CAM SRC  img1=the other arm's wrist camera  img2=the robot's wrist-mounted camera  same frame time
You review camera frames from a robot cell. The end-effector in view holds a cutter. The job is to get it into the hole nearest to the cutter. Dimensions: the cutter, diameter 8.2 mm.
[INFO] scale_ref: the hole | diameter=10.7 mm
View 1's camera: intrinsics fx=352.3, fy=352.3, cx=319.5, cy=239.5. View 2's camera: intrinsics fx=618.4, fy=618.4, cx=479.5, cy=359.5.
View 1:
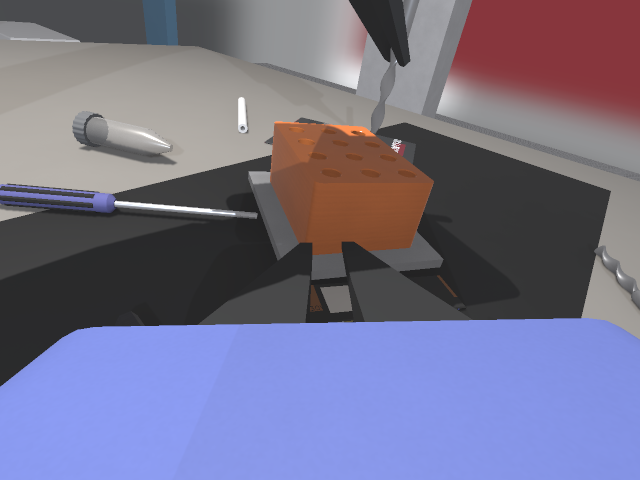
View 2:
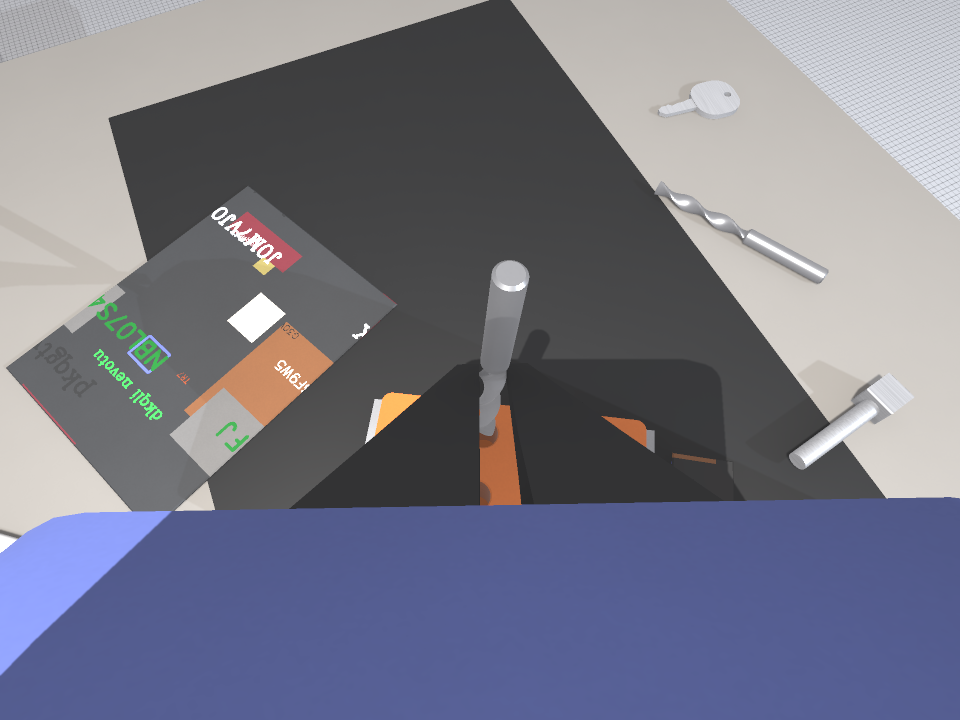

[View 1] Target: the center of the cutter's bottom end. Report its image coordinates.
(373,131)
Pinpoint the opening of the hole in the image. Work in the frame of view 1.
(372,144)
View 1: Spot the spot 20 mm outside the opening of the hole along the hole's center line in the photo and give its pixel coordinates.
(379,113)
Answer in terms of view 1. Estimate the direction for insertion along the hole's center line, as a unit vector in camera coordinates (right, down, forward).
[-0.15, 0.82, 0.55]
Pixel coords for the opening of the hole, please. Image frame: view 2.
(483,432)
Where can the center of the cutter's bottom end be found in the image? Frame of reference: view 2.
(482,428)
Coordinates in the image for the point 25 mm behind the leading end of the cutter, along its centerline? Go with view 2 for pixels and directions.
(487,400)
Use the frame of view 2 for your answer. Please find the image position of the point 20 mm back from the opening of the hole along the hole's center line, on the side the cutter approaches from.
(483,413)
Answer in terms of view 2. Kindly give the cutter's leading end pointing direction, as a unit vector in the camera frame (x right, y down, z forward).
[-0.06, 0.45, 0.89]
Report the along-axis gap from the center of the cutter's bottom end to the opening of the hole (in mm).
8.4
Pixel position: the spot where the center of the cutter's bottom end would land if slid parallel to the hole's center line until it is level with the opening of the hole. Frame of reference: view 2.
(483,436)
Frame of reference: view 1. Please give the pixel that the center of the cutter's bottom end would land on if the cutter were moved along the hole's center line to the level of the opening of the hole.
(370,144)
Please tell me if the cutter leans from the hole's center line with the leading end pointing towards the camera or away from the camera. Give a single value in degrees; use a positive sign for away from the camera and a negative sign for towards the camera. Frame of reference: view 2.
-1
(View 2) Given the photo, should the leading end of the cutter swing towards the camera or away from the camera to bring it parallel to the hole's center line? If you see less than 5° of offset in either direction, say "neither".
neither
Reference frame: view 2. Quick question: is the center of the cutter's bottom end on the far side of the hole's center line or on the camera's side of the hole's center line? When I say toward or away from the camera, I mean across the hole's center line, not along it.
Camera's side
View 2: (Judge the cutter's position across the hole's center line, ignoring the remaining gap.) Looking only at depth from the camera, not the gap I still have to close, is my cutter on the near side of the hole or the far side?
It's on the near side.
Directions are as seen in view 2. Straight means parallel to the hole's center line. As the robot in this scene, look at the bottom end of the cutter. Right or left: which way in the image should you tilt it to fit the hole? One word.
right
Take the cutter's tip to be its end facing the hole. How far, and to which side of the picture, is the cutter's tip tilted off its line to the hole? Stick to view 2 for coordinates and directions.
4° to the left
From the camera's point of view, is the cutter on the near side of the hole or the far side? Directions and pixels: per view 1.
The near side.
